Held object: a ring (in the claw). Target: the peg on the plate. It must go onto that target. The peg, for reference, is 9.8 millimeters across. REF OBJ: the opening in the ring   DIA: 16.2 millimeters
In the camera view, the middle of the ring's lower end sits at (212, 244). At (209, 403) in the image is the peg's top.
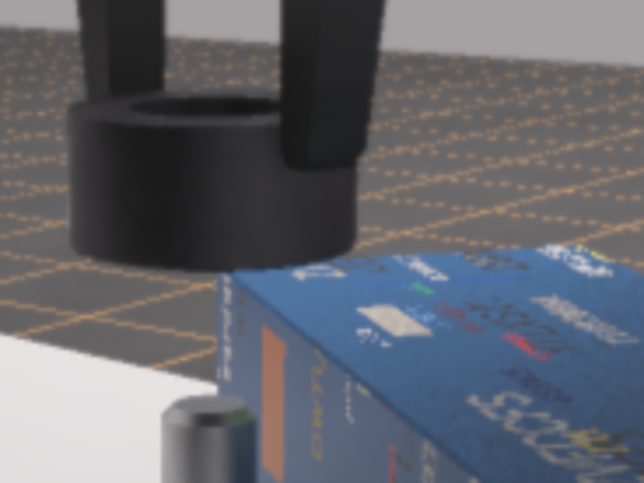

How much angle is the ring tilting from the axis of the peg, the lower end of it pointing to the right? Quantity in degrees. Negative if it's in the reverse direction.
-0.2
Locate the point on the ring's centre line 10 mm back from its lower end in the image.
(212, 141)
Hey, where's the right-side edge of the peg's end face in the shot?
(245, 403)
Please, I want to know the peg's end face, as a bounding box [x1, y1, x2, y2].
[172, 394, 245, 413]
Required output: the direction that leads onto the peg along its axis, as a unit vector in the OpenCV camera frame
[0.02, 0.93, 0.36]
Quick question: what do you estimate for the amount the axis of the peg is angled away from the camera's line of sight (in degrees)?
75.2
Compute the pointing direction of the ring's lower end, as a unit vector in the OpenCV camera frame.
[0.01, 0.93, 0.36]
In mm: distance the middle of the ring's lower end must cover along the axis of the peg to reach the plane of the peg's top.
16.1 mm
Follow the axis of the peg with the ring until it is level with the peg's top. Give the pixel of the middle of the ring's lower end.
(212, 403)
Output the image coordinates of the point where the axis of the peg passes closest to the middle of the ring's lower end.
(209, 244)
